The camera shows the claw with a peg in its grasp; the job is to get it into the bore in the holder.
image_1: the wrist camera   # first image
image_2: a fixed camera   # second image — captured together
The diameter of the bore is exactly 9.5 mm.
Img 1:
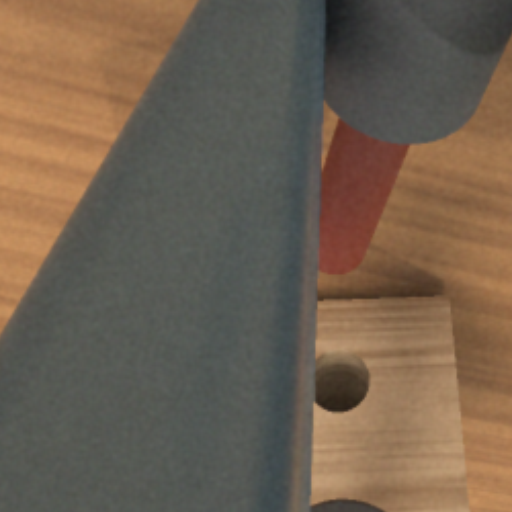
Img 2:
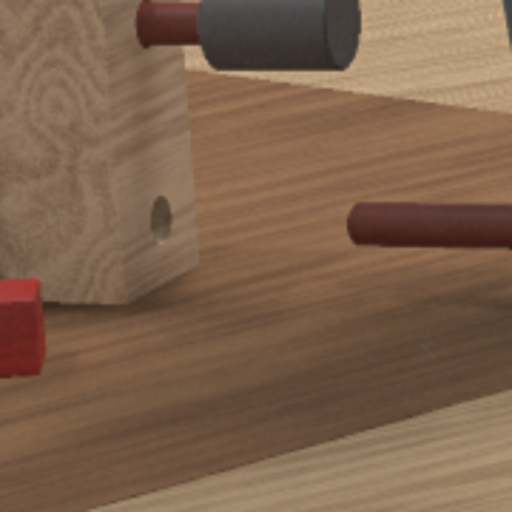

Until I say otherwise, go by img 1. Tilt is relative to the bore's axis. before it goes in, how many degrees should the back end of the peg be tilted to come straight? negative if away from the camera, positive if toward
-3°

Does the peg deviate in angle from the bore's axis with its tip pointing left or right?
Left

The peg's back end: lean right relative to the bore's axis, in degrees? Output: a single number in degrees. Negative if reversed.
+10

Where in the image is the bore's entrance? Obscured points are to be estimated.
(338, 380)

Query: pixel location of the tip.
(333, 244)

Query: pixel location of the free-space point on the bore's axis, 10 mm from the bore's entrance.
(337, 351)

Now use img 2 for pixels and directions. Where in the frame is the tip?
(357, 224)

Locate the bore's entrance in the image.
(161, 219)

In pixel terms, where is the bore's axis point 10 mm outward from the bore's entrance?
(208, 220)

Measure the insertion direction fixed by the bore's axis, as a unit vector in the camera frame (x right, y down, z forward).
[-0.90, -0.04, 0.42]

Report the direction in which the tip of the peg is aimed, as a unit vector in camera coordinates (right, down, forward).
[-0.81, -0.04, 0.58]

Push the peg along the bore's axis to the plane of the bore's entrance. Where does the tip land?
(161, 219)

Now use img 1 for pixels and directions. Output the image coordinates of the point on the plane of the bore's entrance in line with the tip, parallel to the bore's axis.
(338, 380)
